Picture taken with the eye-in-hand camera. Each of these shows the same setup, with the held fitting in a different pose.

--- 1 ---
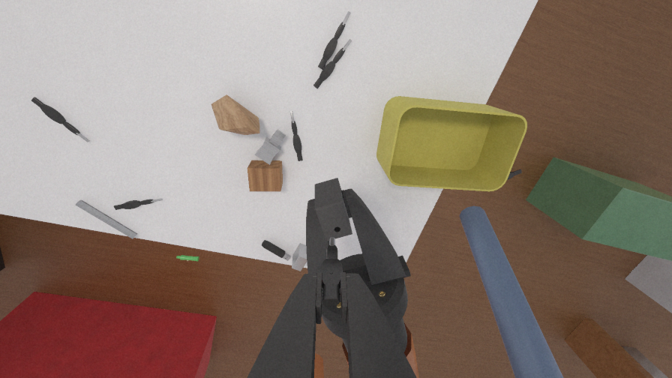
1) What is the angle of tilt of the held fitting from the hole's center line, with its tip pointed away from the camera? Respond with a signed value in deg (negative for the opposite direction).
13
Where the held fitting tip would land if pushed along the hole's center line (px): (332, 237)
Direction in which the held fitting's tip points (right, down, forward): [0.00, -0.20, 0.98]

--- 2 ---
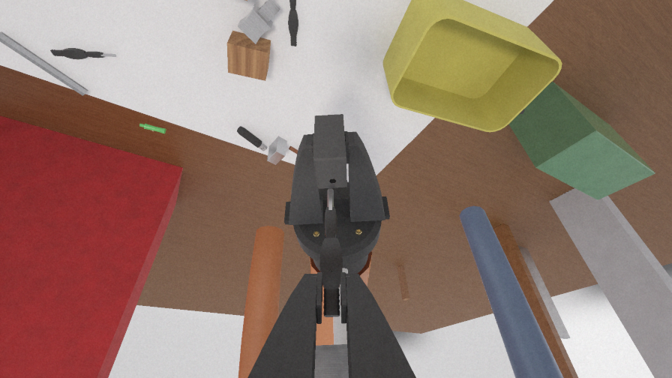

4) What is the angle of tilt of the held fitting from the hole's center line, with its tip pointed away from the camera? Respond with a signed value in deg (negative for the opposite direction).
-1
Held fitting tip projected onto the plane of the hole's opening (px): (330, 182)
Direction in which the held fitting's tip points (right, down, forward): [-0.02, -0.78, 0.62]
